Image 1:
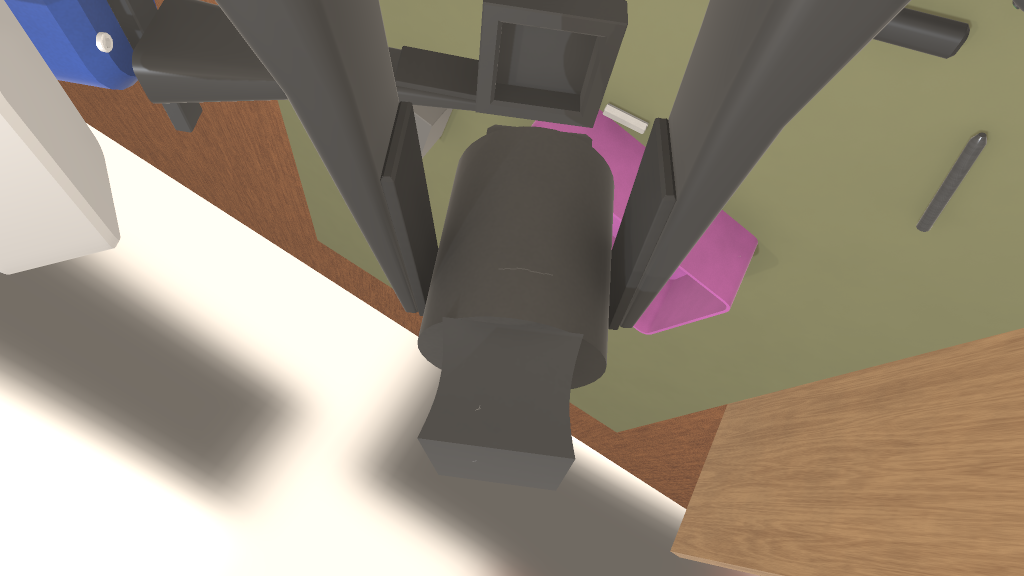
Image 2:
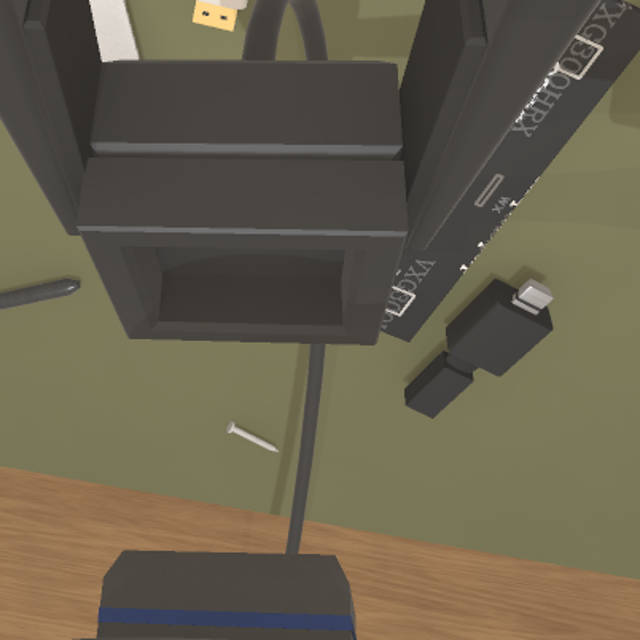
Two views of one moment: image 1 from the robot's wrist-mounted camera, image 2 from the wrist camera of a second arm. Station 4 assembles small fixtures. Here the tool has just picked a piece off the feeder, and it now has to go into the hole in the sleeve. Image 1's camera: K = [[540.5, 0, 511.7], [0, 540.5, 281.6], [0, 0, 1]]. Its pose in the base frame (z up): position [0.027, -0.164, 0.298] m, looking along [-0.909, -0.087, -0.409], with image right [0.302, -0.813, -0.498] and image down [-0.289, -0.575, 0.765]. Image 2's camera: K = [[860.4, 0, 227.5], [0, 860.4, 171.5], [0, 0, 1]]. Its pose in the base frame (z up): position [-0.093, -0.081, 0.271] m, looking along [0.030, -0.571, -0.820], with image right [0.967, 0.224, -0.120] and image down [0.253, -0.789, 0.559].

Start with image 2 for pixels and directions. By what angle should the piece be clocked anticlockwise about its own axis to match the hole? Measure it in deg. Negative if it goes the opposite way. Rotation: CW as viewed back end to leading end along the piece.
-5
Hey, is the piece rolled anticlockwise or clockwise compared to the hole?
anticlockwise
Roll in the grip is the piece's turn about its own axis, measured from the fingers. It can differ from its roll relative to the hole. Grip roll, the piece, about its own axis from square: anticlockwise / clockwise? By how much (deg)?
0 degrees
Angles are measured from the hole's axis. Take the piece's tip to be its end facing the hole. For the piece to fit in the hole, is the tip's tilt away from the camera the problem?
Yes
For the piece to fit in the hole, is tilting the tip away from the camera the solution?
No
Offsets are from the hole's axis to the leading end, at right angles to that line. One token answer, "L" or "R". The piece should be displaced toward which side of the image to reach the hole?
L
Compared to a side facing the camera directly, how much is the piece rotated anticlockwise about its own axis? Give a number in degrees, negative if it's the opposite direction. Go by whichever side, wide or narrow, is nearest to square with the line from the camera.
8
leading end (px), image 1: (537,160)
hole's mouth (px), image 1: (544,73)
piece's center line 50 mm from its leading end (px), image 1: (511,358)
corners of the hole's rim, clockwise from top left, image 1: (501,24), (602,39), (579,114), (493,102)
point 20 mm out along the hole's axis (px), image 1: (540,129)
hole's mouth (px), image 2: (245,295)
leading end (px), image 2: (241,570)
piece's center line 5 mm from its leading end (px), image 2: (239,624)
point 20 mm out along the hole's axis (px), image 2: (239,465)
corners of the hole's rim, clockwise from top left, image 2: (129,250), (356,254), (342,333), (157,328)
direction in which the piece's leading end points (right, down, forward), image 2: [0.04, -0.83, 0.55]
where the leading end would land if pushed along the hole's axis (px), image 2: (251,294)
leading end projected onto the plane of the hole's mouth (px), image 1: (543,71)
